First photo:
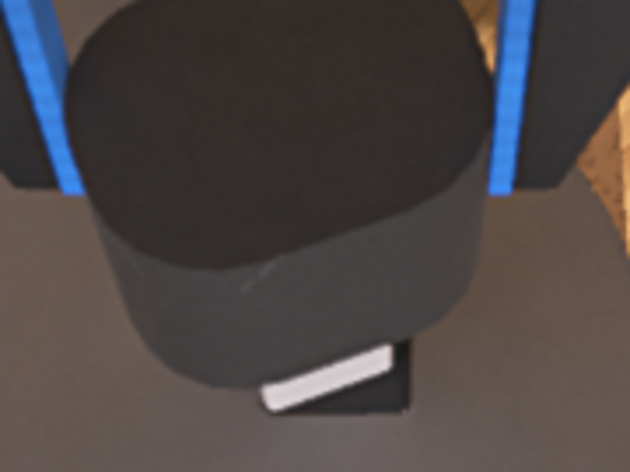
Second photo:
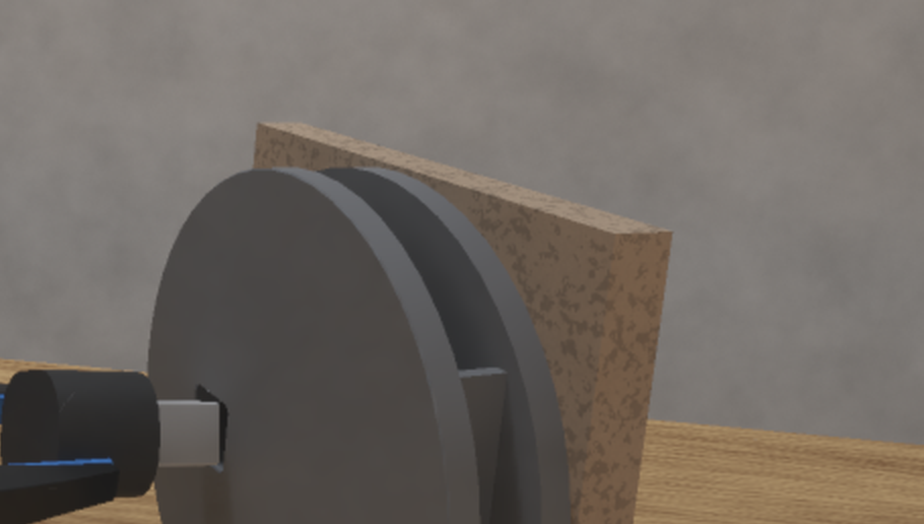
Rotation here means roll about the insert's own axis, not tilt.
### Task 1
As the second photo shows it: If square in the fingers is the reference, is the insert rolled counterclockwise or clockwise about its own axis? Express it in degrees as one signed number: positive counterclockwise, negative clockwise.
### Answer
+21

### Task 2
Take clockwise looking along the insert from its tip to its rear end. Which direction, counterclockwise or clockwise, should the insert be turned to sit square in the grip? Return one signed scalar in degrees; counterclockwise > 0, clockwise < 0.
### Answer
+21

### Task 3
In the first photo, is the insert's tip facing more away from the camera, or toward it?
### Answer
away

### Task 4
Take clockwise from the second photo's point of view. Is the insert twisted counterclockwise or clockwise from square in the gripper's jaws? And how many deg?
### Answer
21 degrees counterclockwise

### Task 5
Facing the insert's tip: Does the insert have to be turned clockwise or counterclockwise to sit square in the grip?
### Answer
counterclockwise
